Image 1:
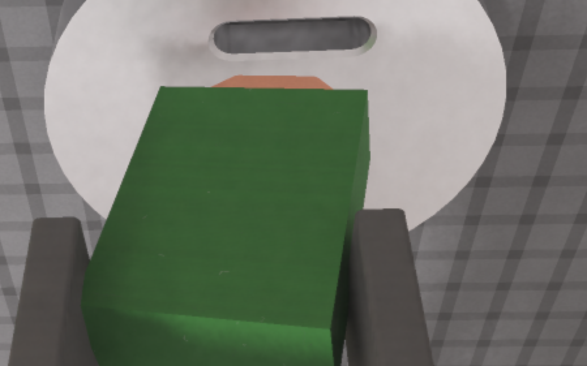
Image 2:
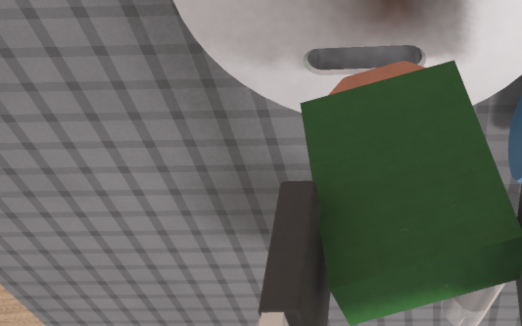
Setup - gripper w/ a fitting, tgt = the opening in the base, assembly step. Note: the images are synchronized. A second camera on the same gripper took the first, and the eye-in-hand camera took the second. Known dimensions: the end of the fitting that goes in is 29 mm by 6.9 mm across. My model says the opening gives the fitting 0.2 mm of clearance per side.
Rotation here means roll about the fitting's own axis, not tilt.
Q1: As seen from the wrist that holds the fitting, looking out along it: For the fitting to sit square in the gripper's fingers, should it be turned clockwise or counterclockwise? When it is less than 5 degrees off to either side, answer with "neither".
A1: clockwise
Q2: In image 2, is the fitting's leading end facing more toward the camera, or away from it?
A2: away
